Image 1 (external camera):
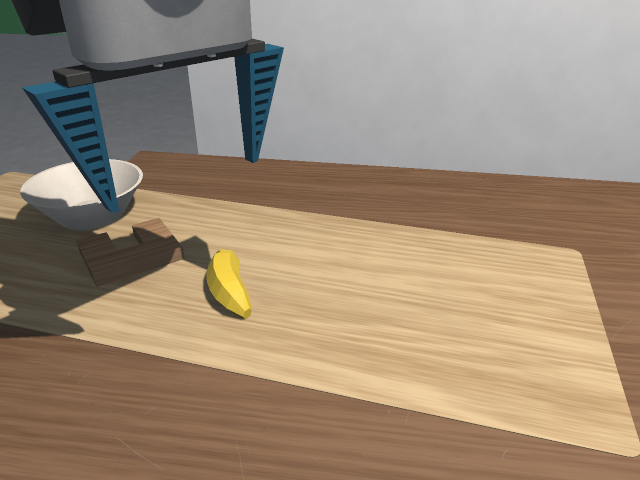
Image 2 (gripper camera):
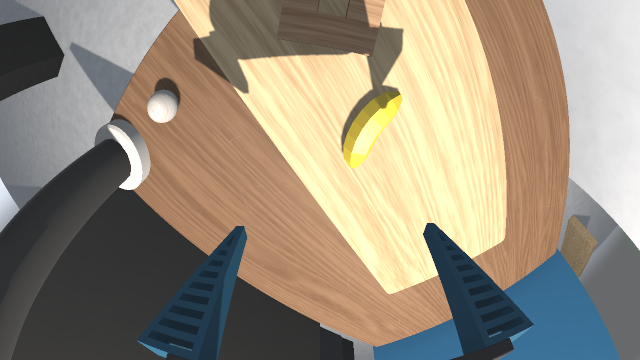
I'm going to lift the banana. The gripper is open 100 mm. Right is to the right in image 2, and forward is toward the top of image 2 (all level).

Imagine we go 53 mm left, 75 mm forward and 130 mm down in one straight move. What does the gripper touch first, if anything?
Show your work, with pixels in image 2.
Path of the gripper's tip: (337, 233) to (272, 66)
Height above the table: 117 mm to -13 mm
After 144 mm, a finger hits the table at (339, 68).
Answer: The table
